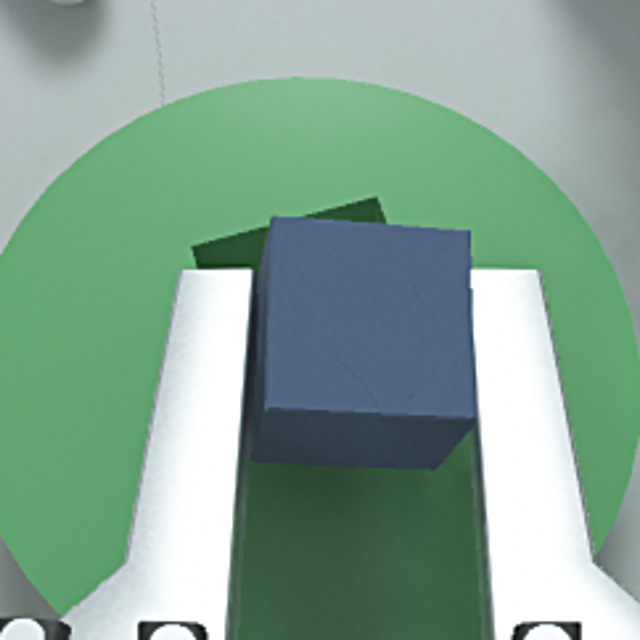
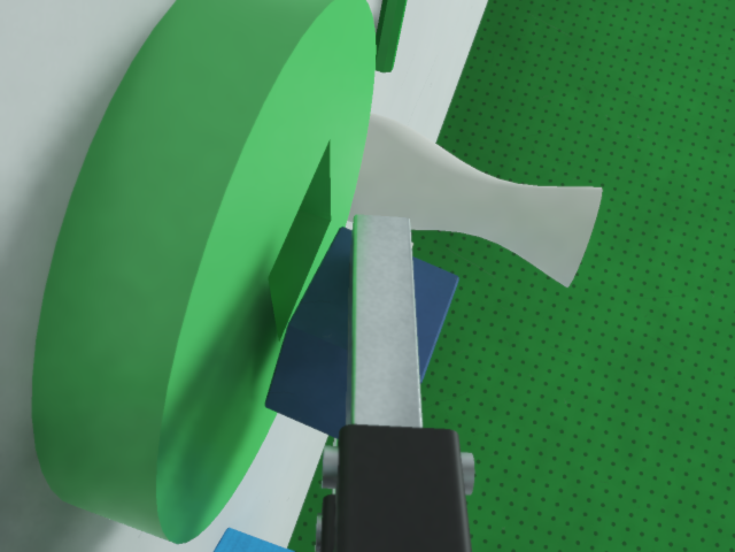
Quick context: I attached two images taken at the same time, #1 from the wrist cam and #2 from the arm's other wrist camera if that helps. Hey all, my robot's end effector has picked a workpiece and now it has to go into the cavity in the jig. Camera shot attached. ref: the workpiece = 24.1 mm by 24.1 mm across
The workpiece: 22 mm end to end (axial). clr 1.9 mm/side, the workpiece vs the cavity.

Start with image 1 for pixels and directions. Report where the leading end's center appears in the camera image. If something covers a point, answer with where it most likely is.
x=343, y=378
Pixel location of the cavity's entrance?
x=313, y=306
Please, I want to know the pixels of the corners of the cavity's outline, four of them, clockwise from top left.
x=190, y=246, x=377, y=196, x=441, y=369, x=244, y=426
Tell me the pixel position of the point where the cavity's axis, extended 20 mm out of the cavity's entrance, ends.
x=314, y=242
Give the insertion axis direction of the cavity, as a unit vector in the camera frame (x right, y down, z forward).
[-0.04, 0.42, 0.90]
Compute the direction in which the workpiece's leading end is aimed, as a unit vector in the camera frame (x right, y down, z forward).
[-0.16, 0.41, 0.90]
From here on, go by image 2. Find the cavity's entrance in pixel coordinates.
x=303, y=245
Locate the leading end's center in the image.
x=301, y=316
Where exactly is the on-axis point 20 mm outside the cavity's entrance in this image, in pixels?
x=409, y=280
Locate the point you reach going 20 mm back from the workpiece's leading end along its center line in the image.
x=408, y=362
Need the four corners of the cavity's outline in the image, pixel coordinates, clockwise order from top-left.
x=329, y=138, x=331, y=220, x=279, y=342, x=267, y=277
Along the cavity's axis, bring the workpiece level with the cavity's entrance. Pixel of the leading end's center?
x=276, y=307
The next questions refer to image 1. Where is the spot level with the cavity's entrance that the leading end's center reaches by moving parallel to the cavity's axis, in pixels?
x=342, y=390
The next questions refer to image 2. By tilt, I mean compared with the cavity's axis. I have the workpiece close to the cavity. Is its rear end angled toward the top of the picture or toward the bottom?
Bottom
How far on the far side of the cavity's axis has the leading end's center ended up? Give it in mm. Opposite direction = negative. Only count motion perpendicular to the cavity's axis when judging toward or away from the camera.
-5.0
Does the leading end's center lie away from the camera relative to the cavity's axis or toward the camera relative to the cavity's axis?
Toward
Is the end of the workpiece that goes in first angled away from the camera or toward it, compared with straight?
toward
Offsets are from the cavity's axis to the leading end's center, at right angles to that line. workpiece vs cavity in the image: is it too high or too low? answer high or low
low
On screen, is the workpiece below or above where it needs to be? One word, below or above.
below
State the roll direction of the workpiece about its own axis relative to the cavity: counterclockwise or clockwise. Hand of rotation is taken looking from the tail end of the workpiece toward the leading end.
Clockwise
